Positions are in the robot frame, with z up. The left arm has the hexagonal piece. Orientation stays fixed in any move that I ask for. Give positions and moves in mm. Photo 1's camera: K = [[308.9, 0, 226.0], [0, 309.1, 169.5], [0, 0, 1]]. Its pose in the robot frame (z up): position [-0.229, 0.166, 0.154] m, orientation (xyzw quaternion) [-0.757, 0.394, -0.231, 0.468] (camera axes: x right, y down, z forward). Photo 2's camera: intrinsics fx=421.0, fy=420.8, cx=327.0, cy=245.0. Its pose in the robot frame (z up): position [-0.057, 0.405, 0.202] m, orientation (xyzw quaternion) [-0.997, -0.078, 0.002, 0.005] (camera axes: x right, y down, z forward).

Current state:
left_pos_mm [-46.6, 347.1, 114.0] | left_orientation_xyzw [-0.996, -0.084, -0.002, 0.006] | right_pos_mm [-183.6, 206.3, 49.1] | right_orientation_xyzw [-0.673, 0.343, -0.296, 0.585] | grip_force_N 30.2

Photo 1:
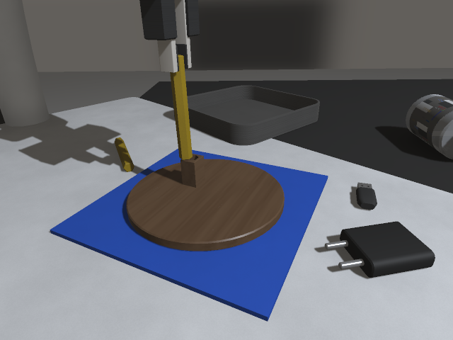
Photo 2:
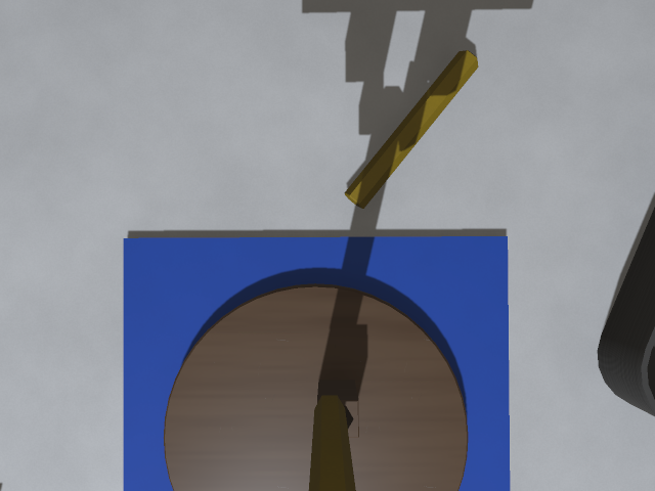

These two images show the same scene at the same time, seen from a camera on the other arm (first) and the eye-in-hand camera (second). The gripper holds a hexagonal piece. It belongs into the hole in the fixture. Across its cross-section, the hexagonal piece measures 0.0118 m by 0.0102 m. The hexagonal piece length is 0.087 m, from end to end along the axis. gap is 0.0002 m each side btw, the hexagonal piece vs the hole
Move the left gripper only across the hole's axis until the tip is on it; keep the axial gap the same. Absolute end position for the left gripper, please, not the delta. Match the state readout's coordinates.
[-42.7, 343.3, 114.0]
